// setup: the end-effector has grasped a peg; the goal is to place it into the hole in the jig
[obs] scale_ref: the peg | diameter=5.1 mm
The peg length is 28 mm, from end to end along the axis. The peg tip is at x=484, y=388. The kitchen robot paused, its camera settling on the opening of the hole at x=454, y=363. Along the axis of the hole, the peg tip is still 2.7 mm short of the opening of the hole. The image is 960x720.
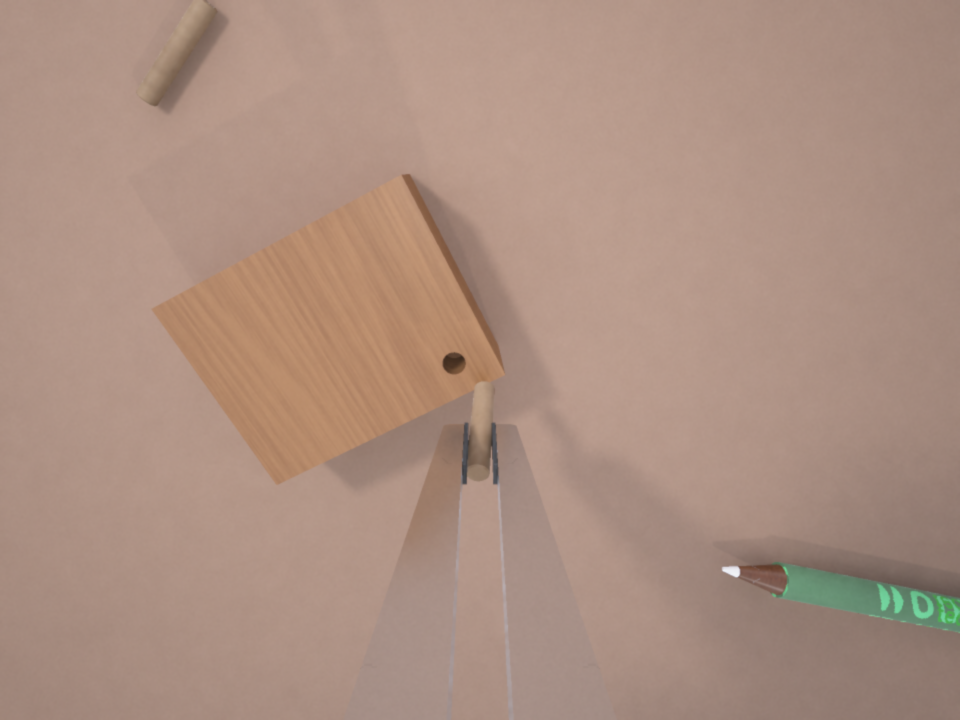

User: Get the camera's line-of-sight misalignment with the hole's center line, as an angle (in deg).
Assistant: 19
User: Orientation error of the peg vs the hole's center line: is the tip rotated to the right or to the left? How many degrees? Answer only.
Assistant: 7° right
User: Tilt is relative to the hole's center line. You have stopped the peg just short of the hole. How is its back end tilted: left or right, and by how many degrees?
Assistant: Left, 7°
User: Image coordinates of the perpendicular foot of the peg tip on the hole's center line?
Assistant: x=454, y=367
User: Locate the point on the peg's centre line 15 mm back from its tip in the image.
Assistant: x=481, y=430
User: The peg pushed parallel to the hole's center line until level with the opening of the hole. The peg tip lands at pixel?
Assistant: x=484, y=384
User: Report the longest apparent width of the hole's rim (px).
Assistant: 24
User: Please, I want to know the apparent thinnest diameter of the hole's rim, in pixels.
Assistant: 22
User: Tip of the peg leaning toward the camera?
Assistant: Yes
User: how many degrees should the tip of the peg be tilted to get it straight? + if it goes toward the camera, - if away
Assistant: -18°
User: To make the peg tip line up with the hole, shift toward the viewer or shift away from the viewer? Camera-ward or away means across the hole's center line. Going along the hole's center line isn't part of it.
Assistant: toward
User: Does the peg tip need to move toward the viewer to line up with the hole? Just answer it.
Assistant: yes
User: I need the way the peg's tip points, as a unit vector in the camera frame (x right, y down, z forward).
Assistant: [0.06, -0.60, 0.80]
